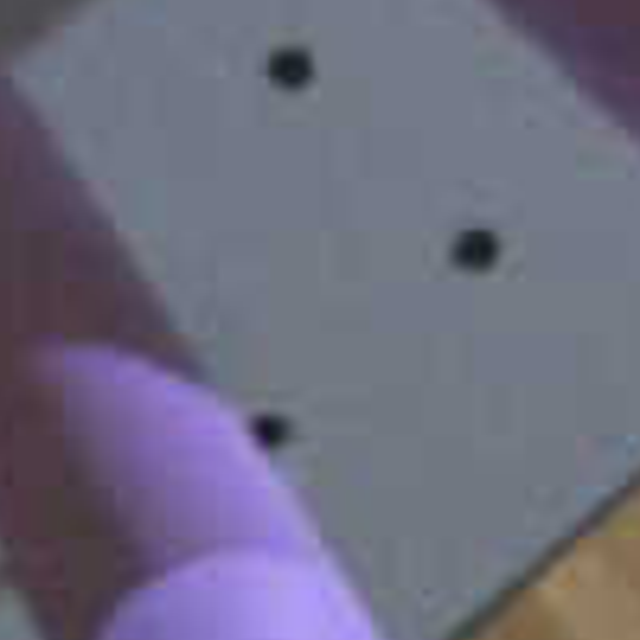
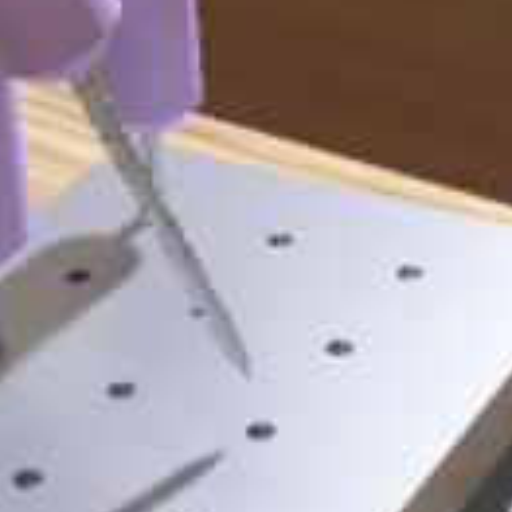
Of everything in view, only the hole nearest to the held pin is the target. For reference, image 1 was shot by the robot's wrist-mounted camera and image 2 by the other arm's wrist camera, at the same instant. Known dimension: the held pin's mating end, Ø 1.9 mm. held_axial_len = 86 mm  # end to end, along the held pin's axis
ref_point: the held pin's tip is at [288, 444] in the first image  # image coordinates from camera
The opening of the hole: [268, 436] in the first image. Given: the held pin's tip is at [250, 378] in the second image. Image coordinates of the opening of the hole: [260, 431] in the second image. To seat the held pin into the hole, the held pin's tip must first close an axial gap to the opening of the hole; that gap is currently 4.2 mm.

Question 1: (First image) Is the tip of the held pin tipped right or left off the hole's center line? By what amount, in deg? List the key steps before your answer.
Tip at [288, 444]
10 mm back along its center line: [261, 525]
If it were straight, that would be at [347, 533]
The difference has a component of 82.0 px left
At about 22.82 px/mm, that's 82.0 / 22.82 = 3.6 mm
Its rear end leans asin(3.6 / 10) = 21° that way, so its tip points right
So: 21 degrees right
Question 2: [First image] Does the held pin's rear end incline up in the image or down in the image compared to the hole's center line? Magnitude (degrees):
1 degree up
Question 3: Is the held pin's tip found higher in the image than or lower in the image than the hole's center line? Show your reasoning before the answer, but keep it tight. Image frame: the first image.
Tip at [288, 444], hole at [268, 436]
Gap along the axis ≈ 4.2 mm
Pushed straight in, it lands at [265, 409]
Its miss has a component of 26.6 px up in the image
Scale that way ≈ 19.72 px/mm
Offset = 26.6 / 19.72 = 1.3 mm
So: Higher
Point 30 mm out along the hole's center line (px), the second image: [239, 81]
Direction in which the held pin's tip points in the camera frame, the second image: [0.39, 0.74, 0.55]
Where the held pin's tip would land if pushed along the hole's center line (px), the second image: [253, 422]
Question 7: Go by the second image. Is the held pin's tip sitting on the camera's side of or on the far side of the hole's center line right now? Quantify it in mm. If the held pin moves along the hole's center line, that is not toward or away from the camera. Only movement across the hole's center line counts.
1.3 mm to the far side
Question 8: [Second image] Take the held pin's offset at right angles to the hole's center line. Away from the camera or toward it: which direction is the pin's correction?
Toward the camera.
